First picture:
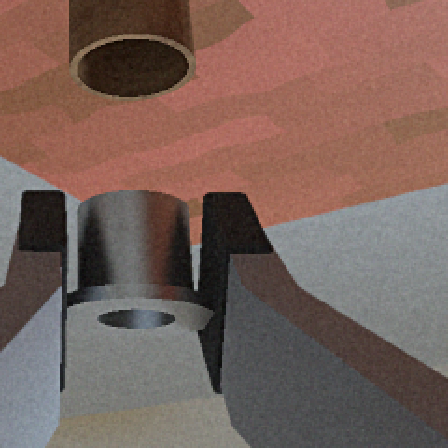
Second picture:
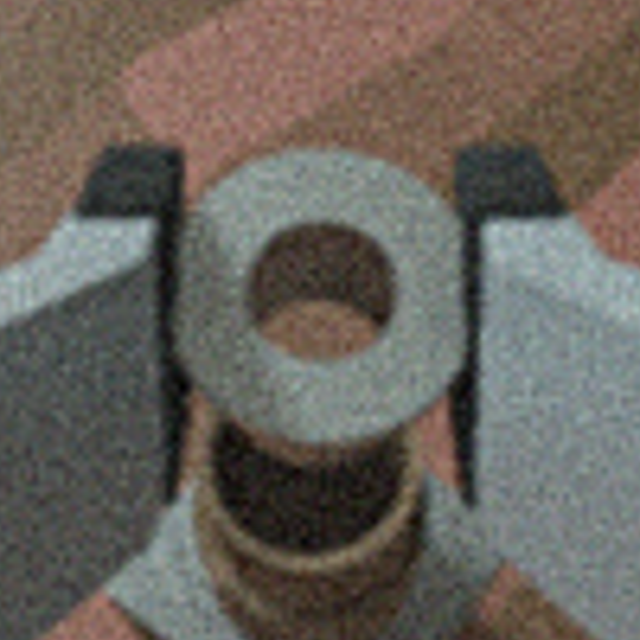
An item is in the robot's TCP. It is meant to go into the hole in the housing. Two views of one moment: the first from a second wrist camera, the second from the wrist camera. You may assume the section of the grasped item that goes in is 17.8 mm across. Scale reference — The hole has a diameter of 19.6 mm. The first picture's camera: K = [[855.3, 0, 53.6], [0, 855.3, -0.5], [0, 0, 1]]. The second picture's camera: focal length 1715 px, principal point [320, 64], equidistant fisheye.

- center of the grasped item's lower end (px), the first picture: [132, 210]
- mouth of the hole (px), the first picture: [132, 69]
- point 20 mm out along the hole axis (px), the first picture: [138, 174]
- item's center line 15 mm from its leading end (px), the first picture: [135, 306]
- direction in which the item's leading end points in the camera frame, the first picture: [0.02, -0.83, 0.55]
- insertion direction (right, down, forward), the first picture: [0.01, -0.81, 0.59]
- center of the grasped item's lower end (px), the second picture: [318, 365]
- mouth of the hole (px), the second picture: [308, 459]
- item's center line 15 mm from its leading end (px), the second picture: [321, 299]
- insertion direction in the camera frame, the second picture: [0.00, 0.46, 0.89]
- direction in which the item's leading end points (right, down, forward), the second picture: [-0.01, 0.50, 0.87]
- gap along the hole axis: 25.4 mm
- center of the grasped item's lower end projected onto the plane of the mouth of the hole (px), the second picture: [319, 441]
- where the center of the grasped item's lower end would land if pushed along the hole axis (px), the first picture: [125, 74]

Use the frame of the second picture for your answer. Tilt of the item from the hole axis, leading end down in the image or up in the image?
down

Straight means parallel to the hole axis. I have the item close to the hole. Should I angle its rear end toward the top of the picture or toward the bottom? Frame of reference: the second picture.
Bottom

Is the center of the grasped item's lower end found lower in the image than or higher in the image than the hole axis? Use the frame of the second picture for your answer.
higher

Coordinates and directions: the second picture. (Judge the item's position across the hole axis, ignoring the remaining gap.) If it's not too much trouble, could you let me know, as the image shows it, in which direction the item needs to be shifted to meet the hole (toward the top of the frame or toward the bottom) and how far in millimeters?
Toward the bottom of the frame, 1.8 mm

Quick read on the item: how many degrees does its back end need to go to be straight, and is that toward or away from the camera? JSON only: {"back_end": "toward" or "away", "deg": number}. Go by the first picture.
{"back_end": "toward", "deg": 2}

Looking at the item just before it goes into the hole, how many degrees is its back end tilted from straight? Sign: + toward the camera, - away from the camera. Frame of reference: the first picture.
-2°

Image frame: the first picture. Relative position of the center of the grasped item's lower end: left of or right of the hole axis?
left

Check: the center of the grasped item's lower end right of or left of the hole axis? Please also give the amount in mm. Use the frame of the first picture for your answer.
left, 1.2 mm
